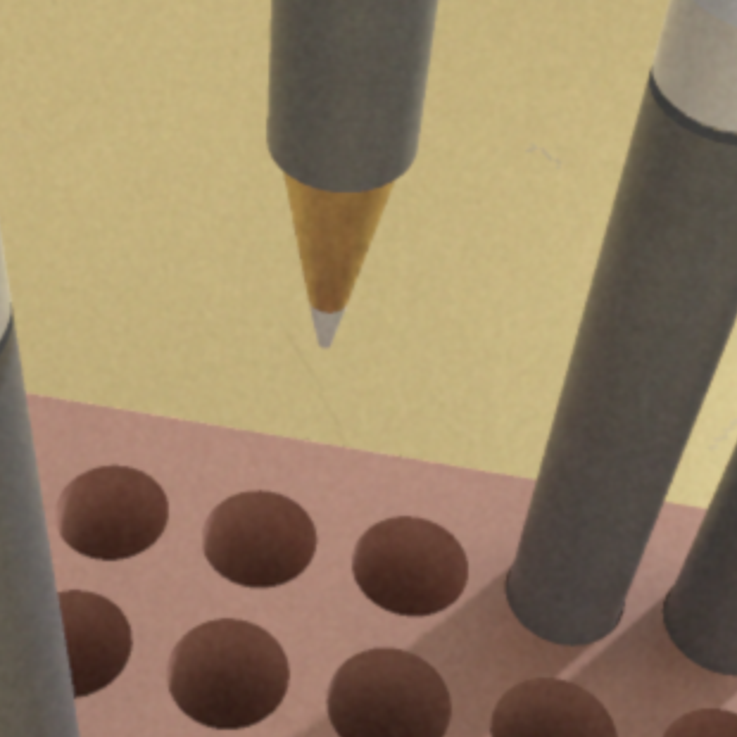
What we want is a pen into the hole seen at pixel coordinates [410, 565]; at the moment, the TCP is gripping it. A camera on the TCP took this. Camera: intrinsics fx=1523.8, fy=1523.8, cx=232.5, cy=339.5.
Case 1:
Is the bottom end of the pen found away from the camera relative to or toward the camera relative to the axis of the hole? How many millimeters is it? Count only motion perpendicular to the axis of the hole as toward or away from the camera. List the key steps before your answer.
Leading end at [324, 343], hole at [410, 565]
Gap along the axis ≈ 28.3 mm
Pushed straight in, it lands at [307, 545]
Its miss has a component of 4.6 px away from the camera
Scale that way ≈ 9.53 px/mm
Offset = 4.6 / 9.53 = 0.5 mm
Answer: away, 0.5 mm

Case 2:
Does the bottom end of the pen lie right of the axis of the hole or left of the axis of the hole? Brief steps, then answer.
Leading end at [324, 343], hole at [410, 565]
Gap along the axis ≈ 28.3 mm
Pushed straight in, it lands at [307, 545]
Its miss has a component of 103.8 px left
Scale that way ≈ 11.25 px/mm
Offset = 103.8 / 11.25 = 9.2 mm
Answer: left
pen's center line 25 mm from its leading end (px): [346, 87]
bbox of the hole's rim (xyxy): [351, 516, 468, 616]
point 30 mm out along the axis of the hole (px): [448, 349]
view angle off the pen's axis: 40°
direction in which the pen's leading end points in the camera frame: [-0.01, 0.65, 0.76]
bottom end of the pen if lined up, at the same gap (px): [446, 364]
